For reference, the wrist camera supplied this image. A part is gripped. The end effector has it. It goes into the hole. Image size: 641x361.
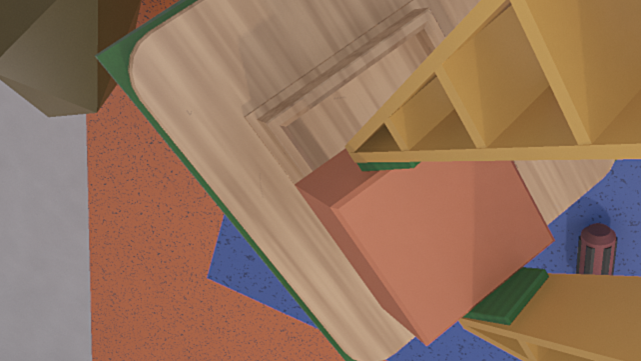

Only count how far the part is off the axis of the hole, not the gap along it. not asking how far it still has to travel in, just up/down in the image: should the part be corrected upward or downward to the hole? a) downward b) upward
b
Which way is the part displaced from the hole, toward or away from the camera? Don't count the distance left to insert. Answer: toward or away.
toward
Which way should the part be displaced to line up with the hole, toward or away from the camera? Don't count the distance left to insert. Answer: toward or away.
away
